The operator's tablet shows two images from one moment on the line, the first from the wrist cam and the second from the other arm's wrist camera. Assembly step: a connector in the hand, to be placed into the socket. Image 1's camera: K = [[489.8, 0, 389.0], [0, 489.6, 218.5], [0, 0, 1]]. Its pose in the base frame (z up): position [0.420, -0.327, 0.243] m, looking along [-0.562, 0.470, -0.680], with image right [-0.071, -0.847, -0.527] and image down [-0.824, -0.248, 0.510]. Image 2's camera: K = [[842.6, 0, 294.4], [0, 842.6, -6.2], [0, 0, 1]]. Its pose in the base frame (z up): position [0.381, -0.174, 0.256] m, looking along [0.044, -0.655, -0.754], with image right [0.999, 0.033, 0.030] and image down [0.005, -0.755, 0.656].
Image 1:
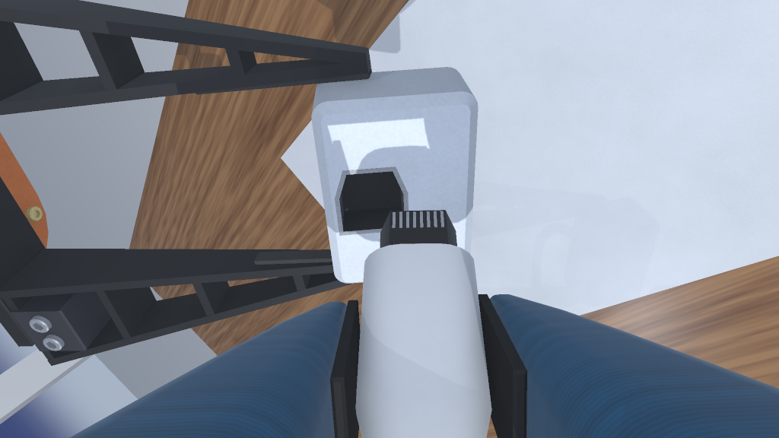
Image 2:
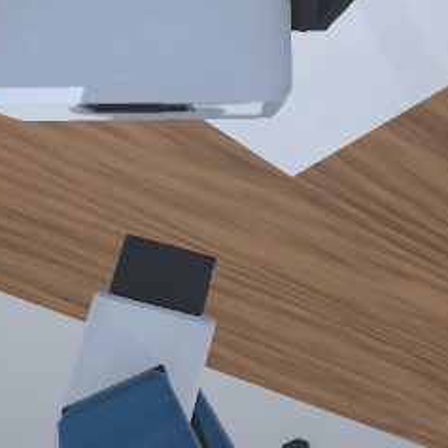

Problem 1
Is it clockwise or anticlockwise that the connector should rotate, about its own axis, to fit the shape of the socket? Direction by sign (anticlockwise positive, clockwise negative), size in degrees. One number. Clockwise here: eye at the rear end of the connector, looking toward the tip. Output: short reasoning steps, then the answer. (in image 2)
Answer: Across its tip, its midline runs from x=131, y=235 to x=217, y=258
Matched to the socket, that would run from x=131, y=235 to x=217, y=258
So it's rolled about 0°
Final answer: 0

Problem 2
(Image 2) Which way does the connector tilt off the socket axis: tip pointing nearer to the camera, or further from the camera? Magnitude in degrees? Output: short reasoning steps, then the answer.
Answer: If it were straight, the connector would be seen about 94° from end-on
It's seen about 89° from end-on
Its rear end leans 94 - 89 = 5° nearer to the camera, so its tip points further from the camera
Final answer: further, 5°

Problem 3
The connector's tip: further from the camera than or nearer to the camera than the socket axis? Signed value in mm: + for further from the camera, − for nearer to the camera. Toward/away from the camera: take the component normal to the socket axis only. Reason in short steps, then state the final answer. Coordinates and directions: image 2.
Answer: Image 2: tip at x=174, y=247, socket at x=139, y=108
Image 1: tip at x=418, y=235, socket at x=371, y=202
Let g be the gap along the axis, d the offset away from image 2's camera, and s the offset to the right in image 2
s ≈ 5.7 mm
In image 2 it looks 21.5 mm out along the axis: 1.0 g + 0.09 d = 21.5
In image 1 it looks 7.8 mm across the axis (right is positive): 1.0 d + 0.09 s = 7.8
Solving: g = 20.8 mm, d = 7.3 mm
Final answer: +7.3

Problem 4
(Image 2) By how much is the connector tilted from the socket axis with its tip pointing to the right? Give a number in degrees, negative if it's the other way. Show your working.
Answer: Tip at x=174, y=247
10 mm back along its center line: x=155, y=313
If it were straight, that would be at x=173, y=314
The difference has a component of 17.9 px to the left
At about 6.61 px/mm, that's 17.9 / 6.61 = 2.7 mm
Its rear end leans asin(2.7 / 10) = 16° that way, so its tip points to the right
Final answer: +16

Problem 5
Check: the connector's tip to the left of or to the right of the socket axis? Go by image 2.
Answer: right
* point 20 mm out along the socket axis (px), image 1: x=376, y=257
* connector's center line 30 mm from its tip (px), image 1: x=422, y=401
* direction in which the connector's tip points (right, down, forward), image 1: [0.02, -0.75, 0.66]
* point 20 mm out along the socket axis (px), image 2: x=136, y=244
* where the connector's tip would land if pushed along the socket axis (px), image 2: x=176, y=112
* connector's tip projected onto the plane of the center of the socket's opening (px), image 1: x=406, y=179
